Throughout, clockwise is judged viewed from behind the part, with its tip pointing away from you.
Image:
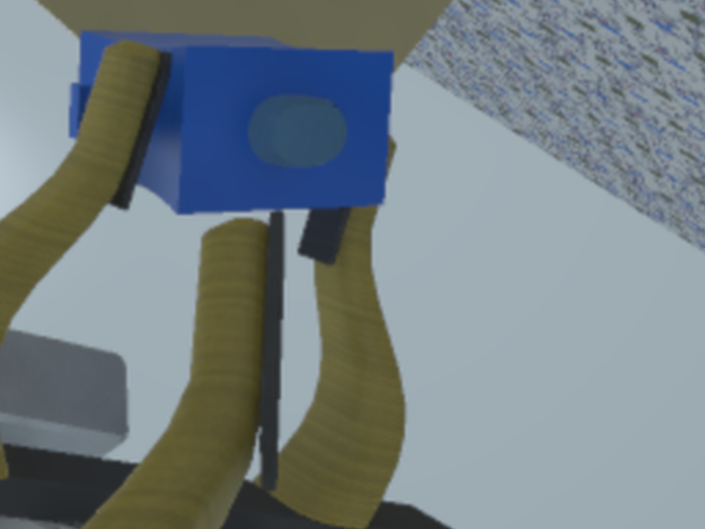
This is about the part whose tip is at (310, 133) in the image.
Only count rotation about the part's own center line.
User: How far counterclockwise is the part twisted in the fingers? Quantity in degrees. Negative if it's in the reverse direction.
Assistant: -16.0
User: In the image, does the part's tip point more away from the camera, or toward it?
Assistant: toward
